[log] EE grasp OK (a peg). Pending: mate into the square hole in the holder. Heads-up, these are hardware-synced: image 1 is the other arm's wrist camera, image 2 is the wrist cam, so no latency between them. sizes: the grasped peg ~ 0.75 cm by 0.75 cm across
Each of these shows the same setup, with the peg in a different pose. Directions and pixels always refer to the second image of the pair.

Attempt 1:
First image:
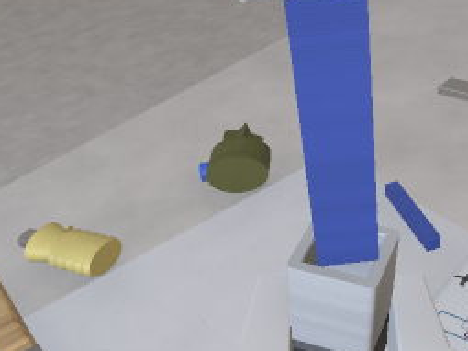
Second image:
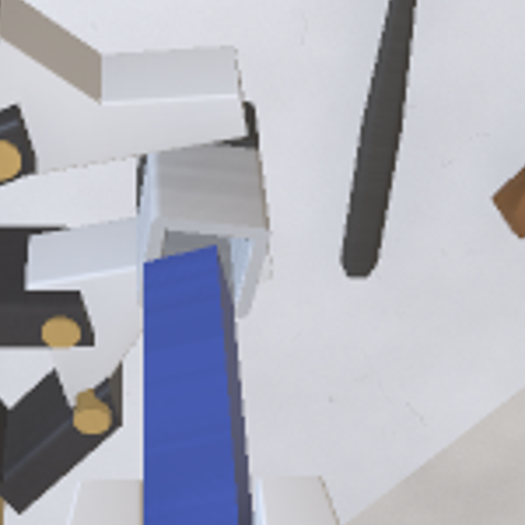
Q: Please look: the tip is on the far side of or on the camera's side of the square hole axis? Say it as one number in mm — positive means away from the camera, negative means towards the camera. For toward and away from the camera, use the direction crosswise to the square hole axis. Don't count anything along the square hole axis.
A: 0.2
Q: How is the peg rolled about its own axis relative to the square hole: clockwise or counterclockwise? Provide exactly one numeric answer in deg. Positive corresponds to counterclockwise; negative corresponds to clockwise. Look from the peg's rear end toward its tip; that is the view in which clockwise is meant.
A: 24

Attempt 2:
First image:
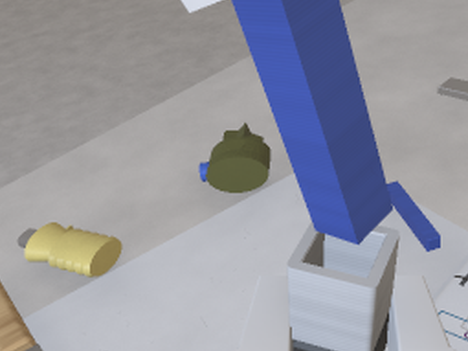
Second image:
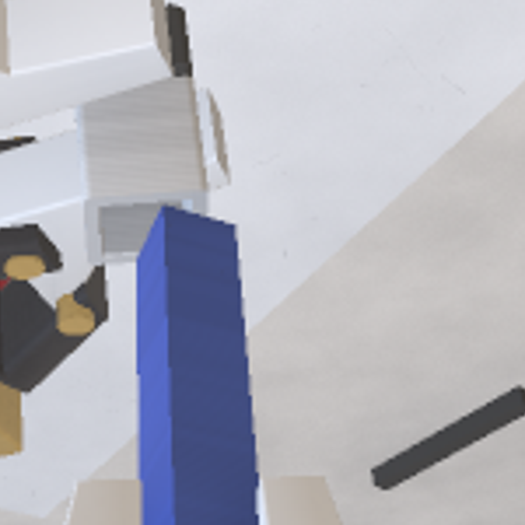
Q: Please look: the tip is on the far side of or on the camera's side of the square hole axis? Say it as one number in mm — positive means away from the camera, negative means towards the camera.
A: 0.4
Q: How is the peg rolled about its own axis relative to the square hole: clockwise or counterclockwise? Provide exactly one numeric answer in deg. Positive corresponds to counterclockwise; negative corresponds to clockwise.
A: -21

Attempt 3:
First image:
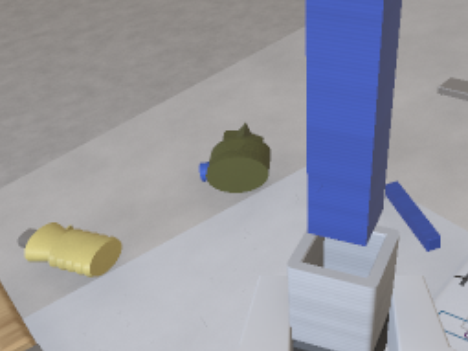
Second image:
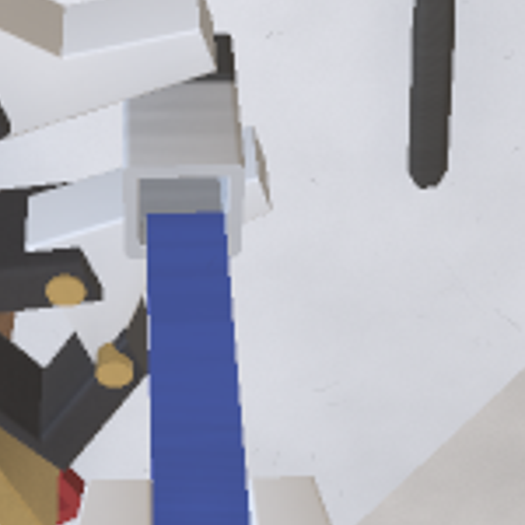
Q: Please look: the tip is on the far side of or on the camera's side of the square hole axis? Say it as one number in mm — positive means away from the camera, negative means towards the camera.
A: 0.0
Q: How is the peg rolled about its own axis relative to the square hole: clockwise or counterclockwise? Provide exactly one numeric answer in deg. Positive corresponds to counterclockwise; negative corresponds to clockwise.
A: 0

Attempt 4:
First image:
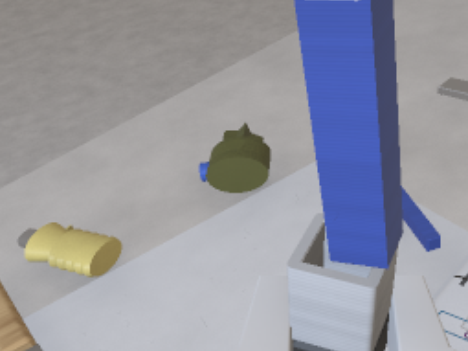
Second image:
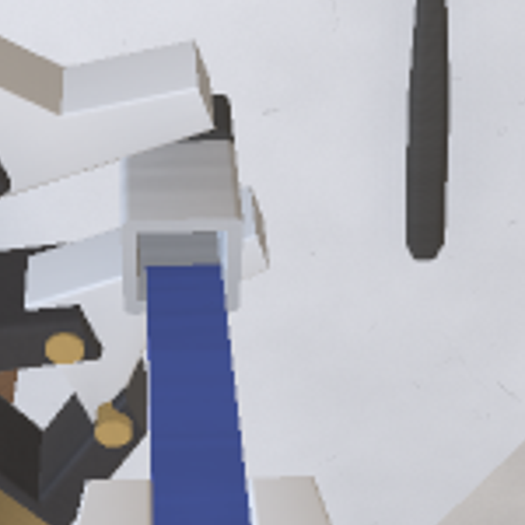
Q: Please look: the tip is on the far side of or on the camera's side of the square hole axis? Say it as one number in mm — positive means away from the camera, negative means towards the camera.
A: 3.0
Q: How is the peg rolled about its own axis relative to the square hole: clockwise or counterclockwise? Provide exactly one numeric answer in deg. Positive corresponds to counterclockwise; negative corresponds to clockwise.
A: 0

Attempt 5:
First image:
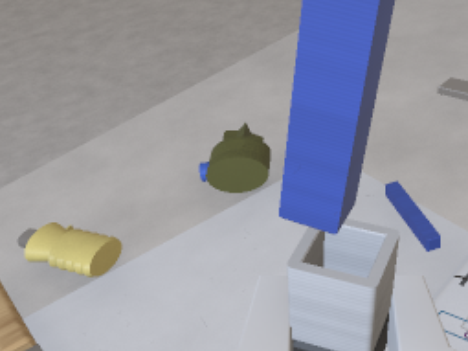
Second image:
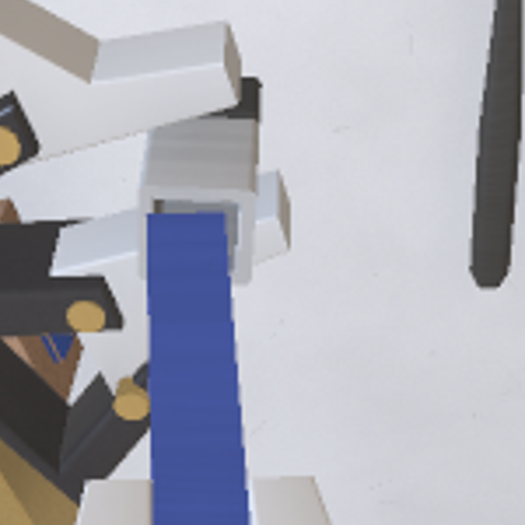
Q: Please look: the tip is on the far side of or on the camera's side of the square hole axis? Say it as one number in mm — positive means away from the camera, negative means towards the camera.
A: -3.5
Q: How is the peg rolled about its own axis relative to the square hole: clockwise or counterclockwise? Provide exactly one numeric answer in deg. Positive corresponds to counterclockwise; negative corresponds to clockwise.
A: 0
